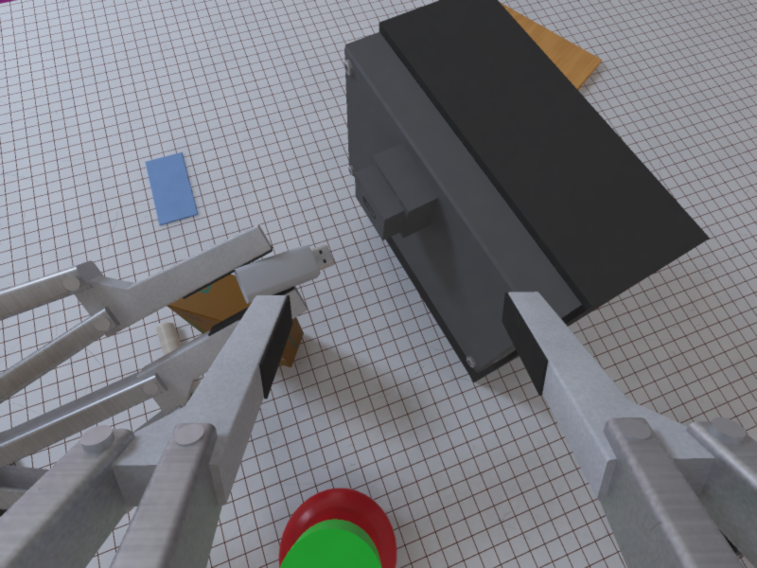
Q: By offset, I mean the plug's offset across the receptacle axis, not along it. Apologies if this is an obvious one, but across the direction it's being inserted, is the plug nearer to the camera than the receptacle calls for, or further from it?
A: further

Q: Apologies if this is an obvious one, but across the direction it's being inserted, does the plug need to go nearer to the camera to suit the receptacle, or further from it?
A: nearer

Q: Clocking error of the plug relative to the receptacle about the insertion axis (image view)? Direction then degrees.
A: CW 13 deg

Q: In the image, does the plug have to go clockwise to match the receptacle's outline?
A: No.

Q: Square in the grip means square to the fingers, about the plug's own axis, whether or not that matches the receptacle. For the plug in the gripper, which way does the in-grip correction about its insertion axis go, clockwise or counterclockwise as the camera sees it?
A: clockwise

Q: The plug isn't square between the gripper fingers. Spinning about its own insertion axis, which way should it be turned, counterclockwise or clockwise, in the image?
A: clockwise

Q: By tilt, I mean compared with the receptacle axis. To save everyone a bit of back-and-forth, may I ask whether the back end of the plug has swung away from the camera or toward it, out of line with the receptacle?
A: Toward

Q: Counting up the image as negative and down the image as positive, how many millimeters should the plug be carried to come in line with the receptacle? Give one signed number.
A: -9.5 mm

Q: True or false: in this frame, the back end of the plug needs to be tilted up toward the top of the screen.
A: False

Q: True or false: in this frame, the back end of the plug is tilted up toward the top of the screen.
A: True
